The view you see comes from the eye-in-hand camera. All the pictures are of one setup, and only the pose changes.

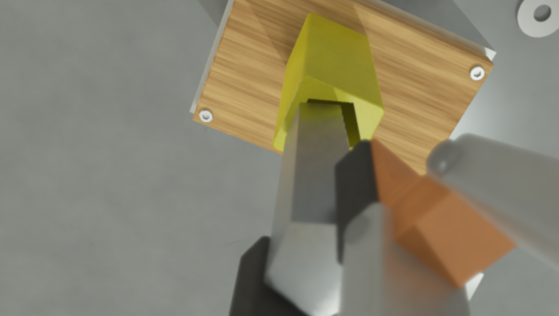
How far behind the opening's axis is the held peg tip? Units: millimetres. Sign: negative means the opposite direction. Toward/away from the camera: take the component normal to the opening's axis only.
0
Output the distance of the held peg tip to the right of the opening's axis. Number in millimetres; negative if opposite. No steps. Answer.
-3
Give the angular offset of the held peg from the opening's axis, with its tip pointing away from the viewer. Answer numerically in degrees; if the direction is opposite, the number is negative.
9
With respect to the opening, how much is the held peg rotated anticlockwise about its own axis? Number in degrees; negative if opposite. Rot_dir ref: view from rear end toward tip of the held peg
1
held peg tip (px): [317, 130]

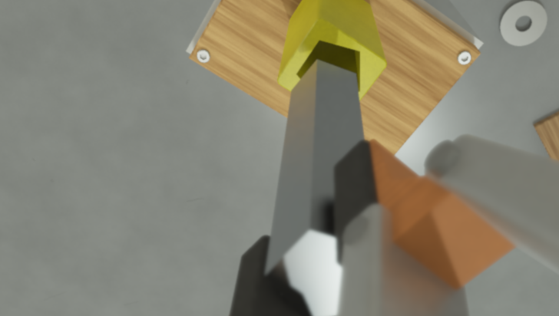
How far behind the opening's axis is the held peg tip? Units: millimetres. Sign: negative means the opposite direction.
-2
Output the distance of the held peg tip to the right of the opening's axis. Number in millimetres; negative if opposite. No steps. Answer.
-2
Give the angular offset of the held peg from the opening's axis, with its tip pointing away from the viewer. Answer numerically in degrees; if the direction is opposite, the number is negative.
0
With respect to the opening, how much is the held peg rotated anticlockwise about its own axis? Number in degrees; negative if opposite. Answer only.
-5
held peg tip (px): [326, 91]

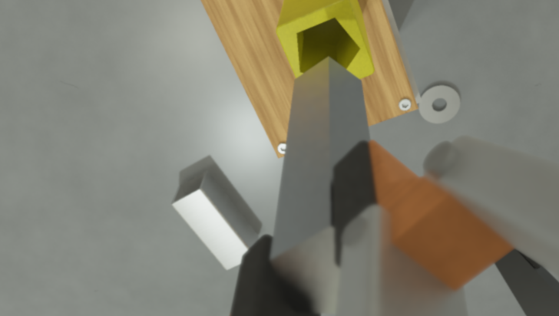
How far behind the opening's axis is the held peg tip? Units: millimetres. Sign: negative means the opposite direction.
3
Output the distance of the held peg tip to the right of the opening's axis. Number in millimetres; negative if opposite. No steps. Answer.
0
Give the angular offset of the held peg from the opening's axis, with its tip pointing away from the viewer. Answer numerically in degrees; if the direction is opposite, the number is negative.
0
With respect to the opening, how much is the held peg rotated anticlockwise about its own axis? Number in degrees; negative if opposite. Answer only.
13
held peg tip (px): [327, 90]

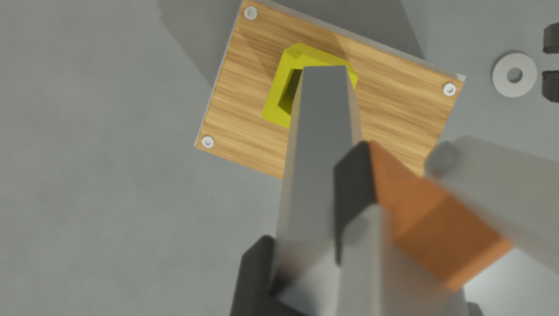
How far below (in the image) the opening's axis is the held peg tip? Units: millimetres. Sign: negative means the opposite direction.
-5
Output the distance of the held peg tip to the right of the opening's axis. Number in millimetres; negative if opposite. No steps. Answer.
6
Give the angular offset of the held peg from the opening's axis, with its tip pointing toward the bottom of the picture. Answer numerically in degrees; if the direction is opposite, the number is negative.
-15
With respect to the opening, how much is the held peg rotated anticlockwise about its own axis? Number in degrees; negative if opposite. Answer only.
4
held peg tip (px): [325, 92]

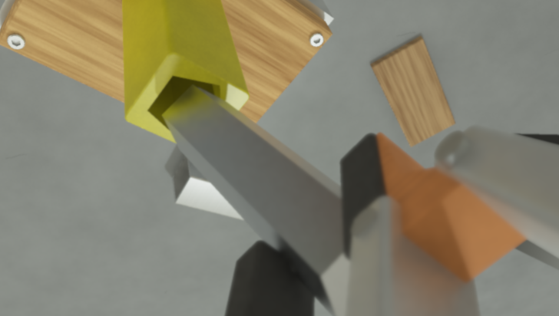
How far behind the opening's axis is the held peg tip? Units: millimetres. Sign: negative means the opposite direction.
1
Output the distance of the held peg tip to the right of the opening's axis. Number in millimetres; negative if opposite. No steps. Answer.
2
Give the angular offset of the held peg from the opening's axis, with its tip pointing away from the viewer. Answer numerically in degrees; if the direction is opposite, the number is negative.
14
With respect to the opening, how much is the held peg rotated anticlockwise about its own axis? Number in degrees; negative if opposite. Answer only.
-19
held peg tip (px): [196, 118]

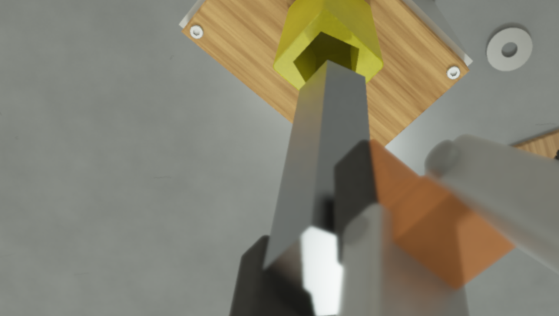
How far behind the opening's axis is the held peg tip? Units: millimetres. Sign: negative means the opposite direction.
1
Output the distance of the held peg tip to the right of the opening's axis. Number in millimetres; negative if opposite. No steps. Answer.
2
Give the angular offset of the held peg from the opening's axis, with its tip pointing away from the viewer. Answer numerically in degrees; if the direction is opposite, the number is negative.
0
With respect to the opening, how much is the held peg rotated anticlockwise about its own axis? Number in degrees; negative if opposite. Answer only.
0
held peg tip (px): [334, 92]

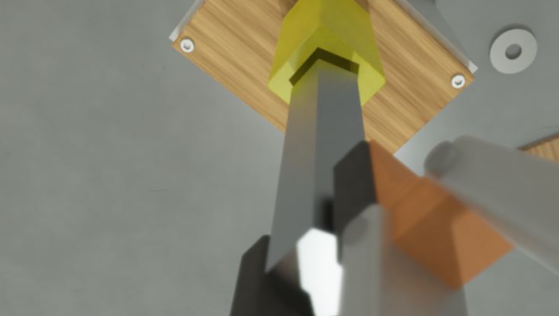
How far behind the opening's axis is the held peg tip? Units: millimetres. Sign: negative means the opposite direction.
0
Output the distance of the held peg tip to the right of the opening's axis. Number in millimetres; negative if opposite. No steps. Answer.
0
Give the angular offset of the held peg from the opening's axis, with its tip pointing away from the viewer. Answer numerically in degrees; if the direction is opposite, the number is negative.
0
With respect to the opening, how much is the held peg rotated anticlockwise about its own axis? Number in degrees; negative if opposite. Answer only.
0
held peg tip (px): [326, 91]

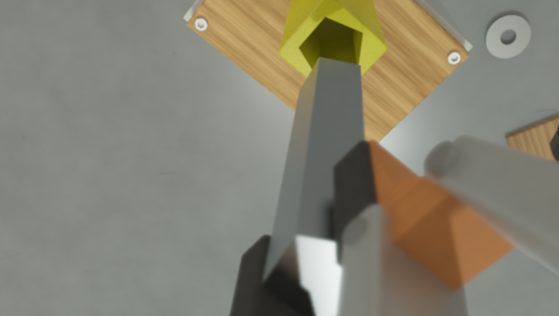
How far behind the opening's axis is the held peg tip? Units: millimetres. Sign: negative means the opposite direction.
2
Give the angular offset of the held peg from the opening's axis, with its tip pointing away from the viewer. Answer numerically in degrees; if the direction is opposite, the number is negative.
-1
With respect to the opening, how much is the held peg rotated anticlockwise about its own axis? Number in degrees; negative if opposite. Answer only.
12
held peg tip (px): [333, 87]
